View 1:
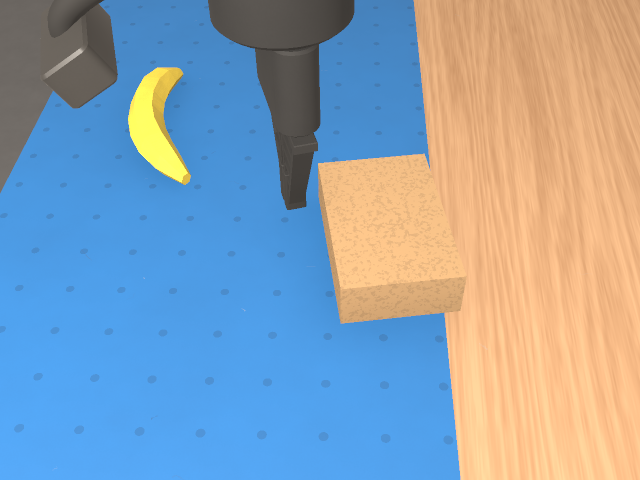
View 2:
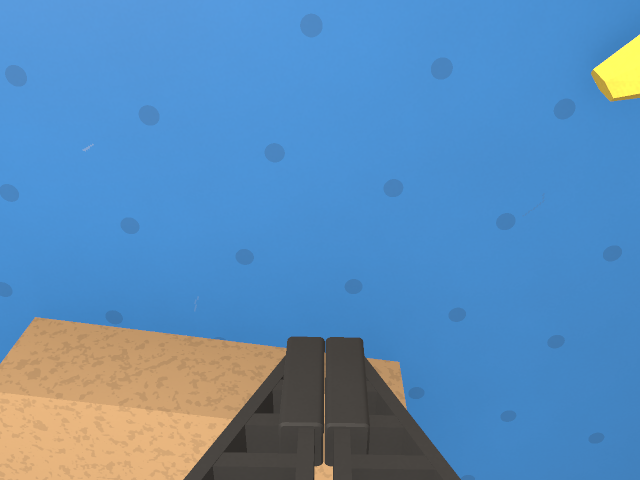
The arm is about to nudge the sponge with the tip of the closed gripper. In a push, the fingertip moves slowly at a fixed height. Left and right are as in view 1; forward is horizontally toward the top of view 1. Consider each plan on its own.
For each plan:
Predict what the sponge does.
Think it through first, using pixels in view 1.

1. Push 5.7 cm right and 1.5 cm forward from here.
Center of mass: (385, 233)
Path: (293, 199) to (381, 182)
Looking along the push, its line passes 3.6 cm left of the center of mass.
Pushing on the left turns it clockwise.
Answer: It slides, and turns clockwise by about 35° (seen from above).

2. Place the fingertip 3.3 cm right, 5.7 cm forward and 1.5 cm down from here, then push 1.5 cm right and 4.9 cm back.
Center of mass: (385, 233)
Path: (343, 160) to (367, 208)
The line of the push goes through the center of mass.
That leaves almost no lever to turn it.
Answer: It slides along with almost no turn.
